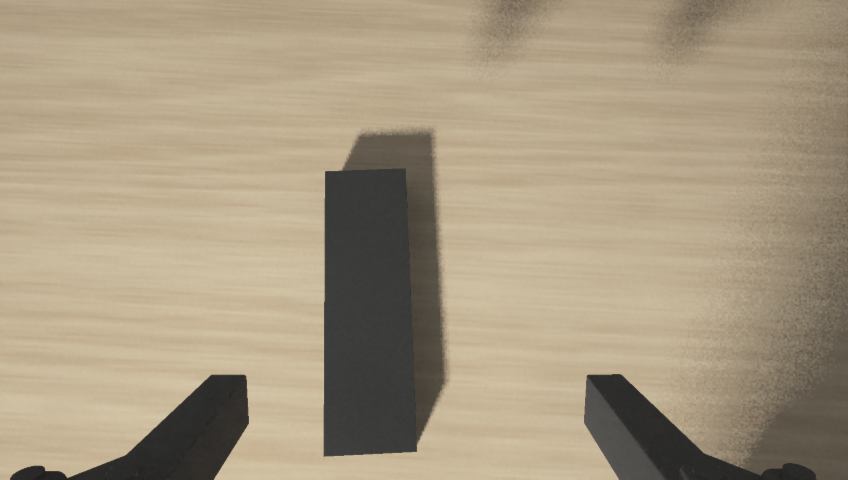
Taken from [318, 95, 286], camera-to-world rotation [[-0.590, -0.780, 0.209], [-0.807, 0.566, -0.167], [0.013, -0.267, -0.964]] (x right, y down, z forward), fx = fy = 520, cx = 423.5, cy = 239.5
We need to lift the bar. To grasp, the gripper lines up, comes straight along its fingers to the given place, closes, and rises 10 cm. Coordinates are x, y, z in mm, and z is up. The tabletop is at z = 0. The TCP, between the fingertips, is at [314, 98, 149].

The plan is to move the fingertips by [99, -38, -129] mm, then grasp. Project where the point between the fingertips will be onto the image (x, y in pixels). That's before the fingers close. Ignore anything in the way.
[367, 195]

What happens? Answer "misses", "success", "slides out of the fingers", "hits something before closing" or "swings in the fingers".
success

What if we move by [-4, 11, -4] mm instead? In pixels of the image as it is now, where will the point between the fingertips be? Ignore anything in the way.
[392, 440]

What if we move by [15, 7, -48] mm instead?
[375, 370]

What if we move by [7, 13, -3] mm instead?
[362, 408]
